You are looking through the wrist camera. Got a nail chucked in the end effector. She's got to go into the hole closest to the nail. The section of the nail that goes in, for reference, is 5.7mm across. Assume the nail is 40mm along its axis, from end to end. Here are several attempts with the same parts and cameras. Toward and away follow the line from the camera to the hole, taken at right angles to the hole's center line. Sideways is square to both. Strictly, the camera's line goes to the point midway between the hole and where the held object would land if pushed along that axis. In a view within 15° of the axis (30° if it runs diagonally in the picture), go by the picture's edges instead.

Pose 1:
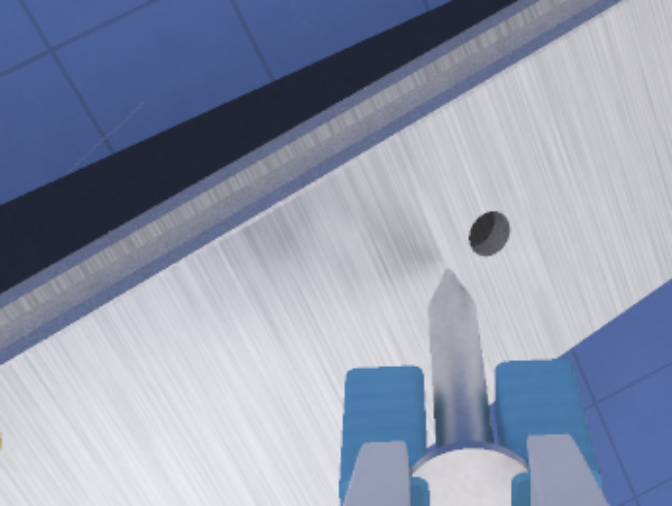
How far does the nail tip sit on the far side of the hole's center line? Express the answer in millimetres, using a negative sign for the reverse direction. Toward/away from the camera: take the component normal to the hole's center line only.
-3.2
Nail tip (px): [448, 270]
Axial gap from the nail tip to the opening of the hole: 1.5 mm

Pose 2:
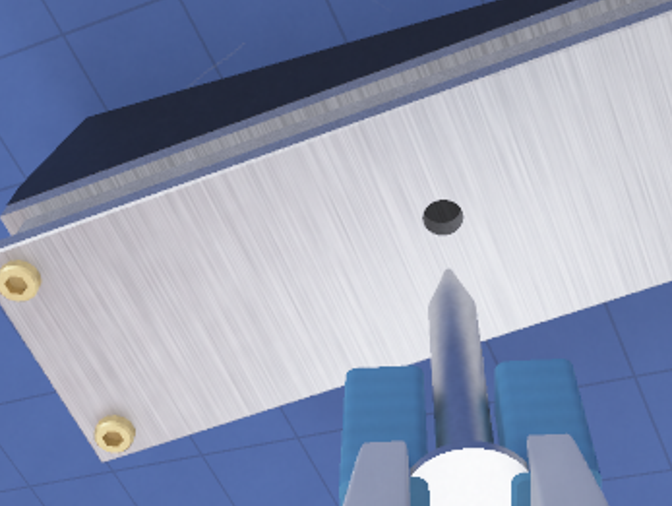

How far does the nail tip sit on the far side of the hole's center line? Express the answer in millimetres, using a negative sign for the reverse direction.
-6.4
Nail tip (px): [448, 270]
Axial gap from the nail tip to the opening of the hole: 25.2 mm

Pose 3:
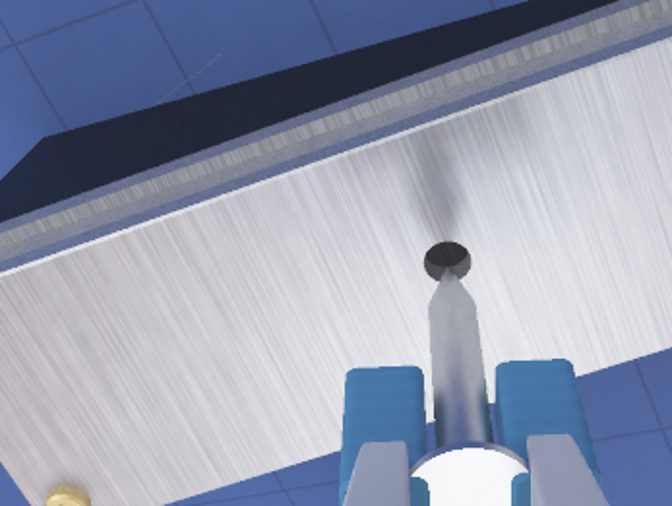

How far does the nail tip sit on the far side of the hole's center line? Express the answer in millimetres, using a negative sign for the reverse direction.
0.0
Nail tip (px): [448, 270]
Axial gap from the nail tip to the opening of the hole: 2.1 mm

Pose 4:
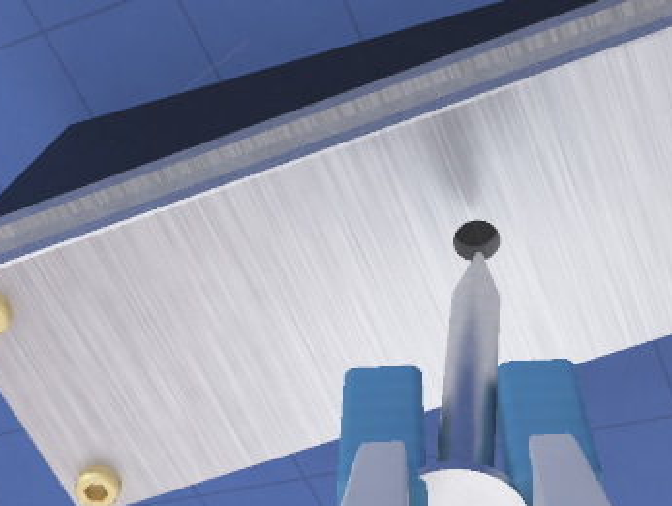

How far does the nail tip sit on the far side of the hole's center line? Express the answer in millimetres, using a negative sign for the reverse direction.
-1.1
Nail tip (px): [479, 254]
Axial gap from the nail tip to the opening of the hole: 5.2 mm

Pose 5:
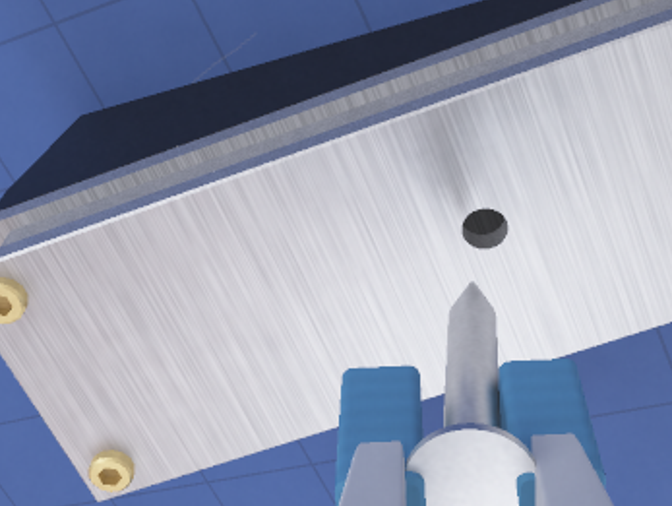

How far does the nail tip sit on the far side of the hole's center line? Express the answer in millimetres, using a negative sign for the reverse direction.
3.3
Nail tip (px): [472, 284]
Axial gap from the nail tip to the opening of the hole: 7.7 mm

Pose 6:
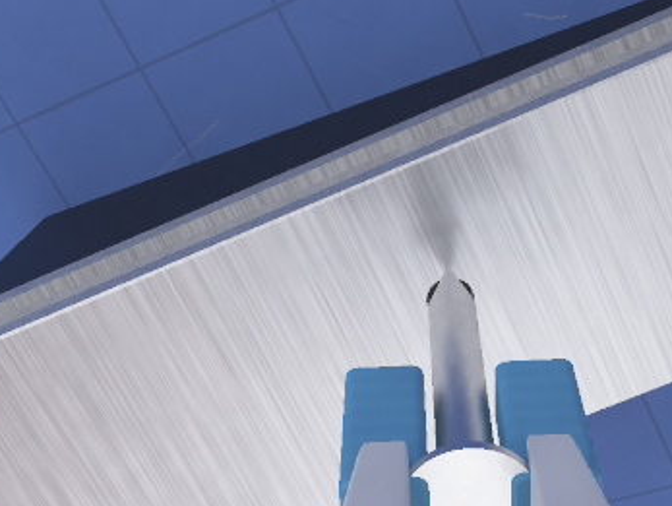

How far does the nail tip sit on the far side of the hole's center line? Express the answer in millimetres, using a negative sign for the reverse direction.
-4.3
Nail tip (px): [448, 270]
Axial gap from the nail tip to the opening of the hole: 0.5 mm

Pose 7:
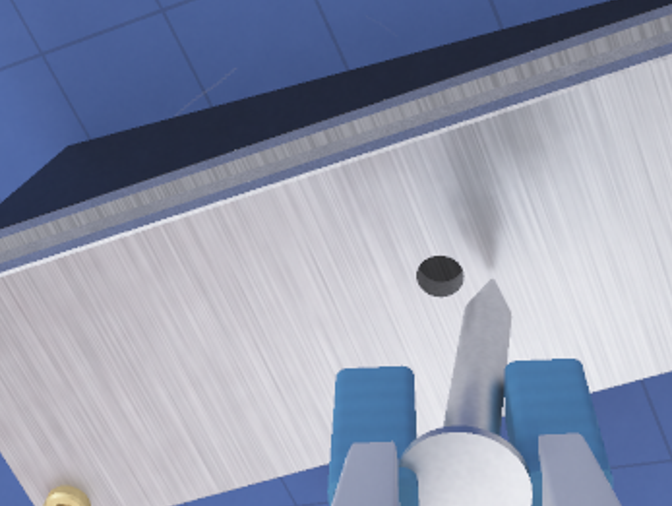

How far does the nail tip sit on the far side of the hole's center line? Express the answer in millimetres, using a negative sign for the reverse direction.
-0.2
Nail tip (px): [492, 281]
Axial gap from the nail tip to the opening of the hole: 1.5 mm

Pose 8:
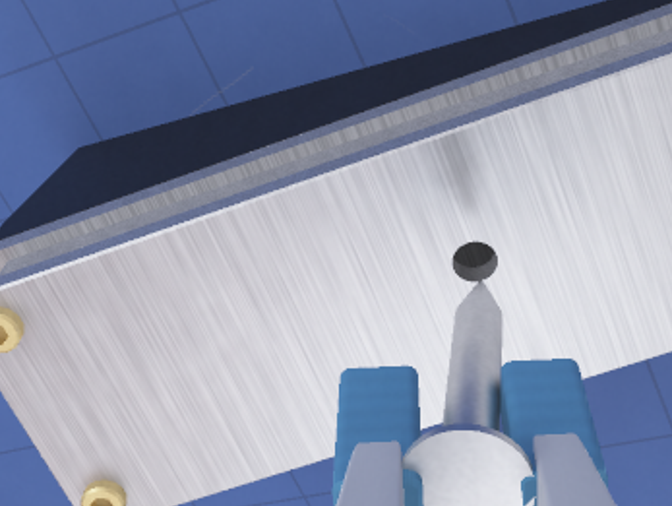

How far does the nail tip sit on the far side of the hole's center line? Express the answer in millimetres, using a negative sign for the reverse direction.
-1.3
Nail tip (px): [481, 283]
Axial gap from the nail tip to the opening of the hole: 7.9 mm
